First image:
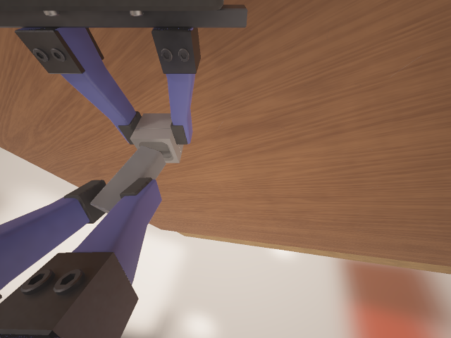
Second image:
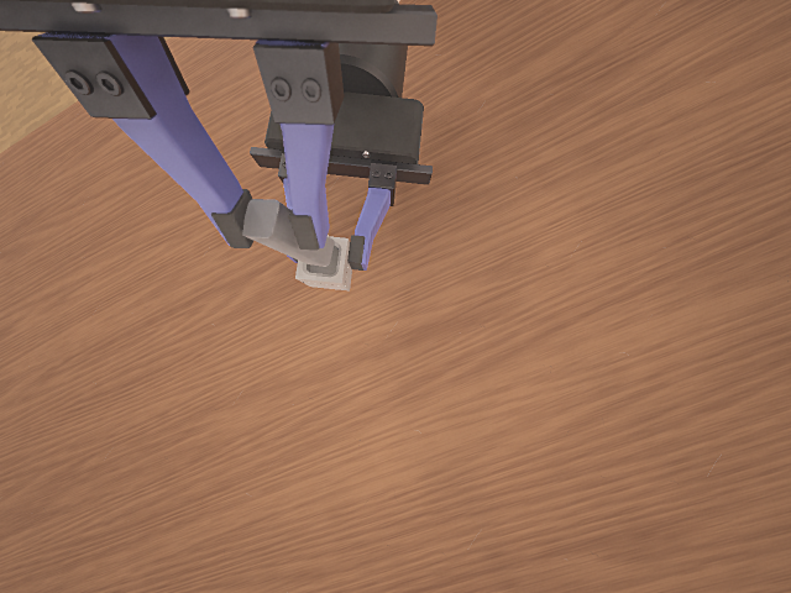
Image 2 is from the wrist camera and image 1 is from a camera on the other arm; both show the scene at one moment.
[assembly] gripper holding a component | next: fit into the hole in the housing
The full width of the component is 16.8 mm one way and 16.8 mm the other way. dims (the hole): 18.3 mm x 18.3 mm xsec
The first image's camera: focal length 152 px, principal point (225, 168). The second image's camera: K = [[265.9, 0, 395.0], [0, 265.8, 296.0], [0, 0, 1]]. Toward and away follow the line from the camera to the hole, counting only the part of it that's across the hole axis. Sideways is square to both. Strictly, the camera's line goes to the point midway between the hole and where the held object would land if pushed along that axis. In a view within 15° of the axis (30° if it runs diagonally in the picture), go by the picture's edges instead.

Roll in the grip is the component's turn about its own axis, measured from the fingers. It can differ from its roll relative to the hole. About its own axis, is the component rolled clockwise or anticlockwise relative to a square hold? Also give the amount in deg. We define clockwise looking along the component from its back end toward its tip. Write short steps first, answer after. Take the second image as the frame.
Across its tip, its midline runs from (316, 265) to (323, 237)
Square in the fingers, that would run from (319, 265) to (320, 237)
So it's rolled about 10° clockwise
Answer: Clockwise, 10°

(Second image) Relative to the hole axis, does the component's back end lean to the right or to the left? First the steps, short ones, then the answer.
Tip at (319, 251)
30 mm back along its center line: (284, 231)
If it were straight, that would be at (302, 232)
The difference has a component of 19.5 px to the left
At about 2.15 px/mm, that's 19.5 / 2.15 = 9.1 mm
Its back end leans asin(9.1 / 30) = 18° that way, so its tip points to the right
Answer: Left

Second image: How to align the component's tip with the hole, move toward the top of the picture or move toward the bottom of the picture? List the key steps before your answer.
Tip at (319, 251), hole at (321, 258)
Gap along the axis ≈ 5.4 mm
Pushed straight in, it lands at (322, 254)
Its miss has a component of 3.8 px toward the top of the picture
Scale that way ≈ 1.63 px/mm
Offset = 3.8 / 1.63 = 2.3 mm
Answer: Down

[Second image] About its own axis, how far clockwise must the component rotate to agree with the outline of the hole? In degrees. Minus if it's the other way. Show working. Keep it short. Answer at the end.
Across its tip, its midline runs from (316, 265) to (323, 237)
Matched to the hole, that would run from (317, 265) to (321, 237)
So it's rolled about 5° clockwise
Answer: -5
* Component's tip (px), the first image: (154, 155)
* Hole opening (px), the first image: (157, 152)
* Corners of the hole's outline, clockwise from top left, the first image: (139, 143), (165, 143), (172, 159), (150, 159)
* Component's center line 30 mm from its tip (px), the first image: (127, 190)
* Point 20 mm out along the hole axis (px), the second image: (311, 247)
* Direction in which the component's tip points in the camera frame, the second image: [0.29, 0.15, 0.95]
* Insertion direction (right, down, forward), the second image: [-0.02, 0.13, 0.99]
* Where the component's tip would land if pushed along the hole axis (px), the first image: (155, 150)

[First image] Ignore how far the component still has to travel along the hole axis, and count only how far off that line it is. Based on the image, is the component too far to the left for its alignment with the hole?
Yes
